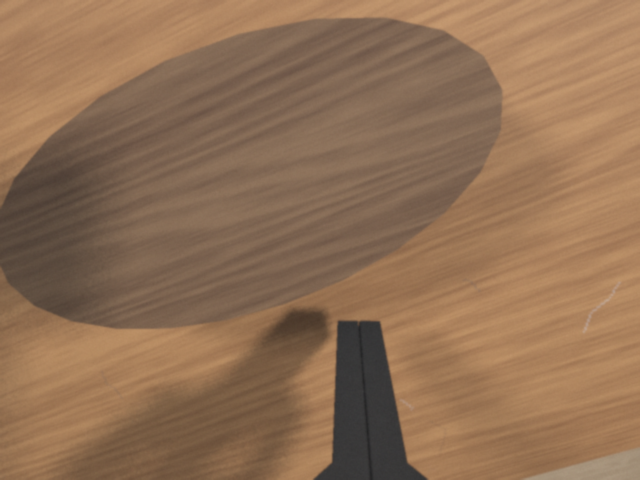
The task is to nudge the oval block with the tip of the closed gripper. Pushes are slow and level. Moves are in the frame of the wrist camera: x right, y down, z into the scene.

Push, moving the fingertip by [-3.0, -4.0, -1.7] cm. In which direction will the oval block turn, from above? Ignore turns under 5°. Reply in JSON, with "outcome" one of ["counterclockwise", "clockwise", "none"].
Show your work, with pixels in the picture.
The push goes from [357, 336] to [245, 195].
In the picture, it goes mostly up.
The center of mass is at [242, 179]. Projected to the push's height, it's at [236, 188].
The push's line passes through the center of mass.
Pushing up, through the center of mass, slides it with almost no turn.
Answer: {"outcome": "none"}
